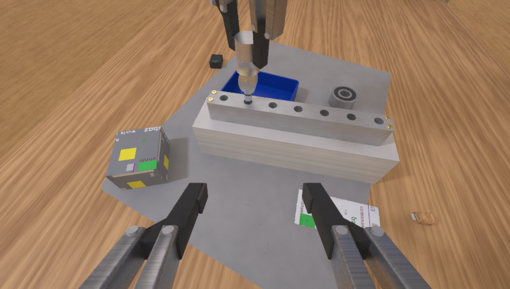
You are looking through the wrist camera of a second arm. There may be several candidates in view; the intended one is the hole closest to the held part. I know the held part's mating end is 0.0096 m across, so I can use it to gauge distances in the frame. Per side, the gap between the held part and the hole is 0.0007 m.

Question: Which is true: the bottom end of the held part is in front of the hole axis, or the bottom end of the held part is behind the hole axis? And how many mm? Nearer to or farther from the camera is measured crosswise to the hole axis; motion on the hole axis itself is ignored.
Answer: behind, 0.2 mm
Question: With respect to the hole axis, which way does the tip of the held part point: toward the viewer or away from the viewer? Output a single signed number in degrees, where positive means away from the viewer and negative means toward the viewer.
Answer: 0.7
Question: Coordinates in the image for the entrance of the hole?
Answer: (248, 101)
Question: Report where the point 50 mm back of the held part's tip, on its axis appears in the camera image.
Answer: (248, 61)
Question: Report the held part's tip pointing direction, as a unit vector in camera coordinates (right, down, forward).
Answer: [-0.03, 0.58, 0.81]
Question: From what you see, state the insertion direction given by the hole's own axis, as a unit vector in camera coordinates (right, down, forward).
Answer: [-0.01, 0.59, 0.81]
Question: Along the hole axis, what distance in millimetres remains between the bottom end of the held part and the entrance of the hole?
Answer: 4.4 mm
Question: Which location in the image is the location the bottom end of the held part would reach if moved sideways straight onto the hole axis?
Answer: (248, 98)
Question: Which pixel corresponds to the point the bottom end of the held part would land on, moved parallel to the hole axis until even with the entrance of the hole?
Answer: (248, 101)
